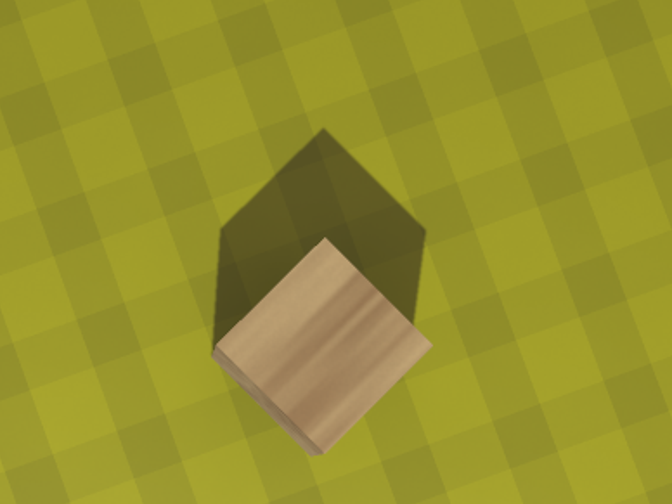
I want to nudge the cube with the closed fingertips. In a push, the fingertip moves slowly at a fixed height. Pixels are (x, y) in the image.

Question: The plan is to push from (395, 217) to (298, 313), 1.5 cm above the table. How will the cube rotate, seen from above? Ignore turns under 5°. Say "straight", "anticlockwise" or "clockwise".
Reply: anticlockwise
